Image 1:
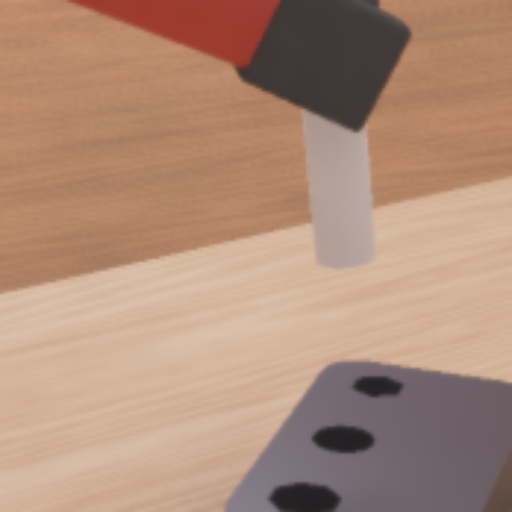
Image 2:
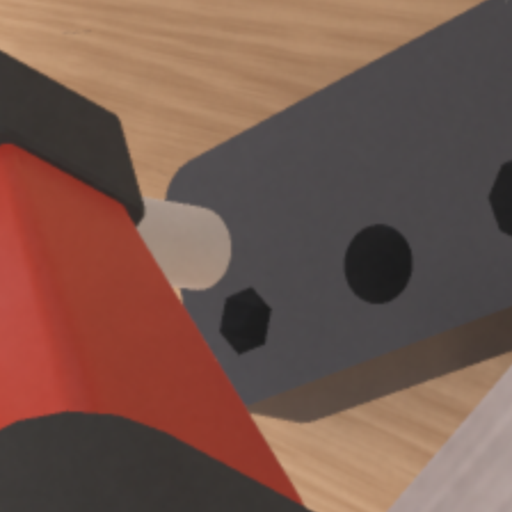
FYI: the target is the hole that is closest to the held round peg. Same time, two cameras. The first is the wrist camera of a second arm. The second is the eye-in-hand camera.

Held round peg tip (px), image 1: [345, 257]
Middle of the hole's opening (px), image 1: [343, 439]
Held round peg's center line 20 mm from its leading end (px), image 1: [335, 137]
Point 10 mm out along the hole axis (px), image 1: [346, 383]
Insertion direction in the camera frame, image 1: [-0.01, 0.92, 0.39]
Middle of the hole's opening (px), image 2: [377, 263]
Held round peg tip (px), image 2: [197, 248]
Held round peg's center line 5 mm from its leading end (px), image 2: [170, 244]
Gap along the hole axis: 29.5 mm
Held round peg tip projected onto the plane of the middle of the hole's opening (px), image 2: [352, 292]
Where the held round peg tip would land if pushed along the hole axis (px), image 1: [338, 425]
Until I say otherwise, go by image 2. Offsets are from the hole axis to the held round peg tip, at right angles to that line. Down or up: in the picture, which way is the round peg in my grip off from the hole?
down
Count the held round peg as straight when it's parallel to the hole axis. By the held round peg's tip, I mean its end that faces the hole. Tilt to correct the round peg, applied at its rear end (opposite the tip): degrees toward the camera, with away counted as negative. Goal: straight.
-5.6°
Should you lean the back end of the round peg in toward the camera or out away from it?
away
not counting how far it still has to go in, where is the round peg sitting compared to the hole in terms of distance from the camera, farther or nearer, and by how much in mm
farther, 2.7 mm
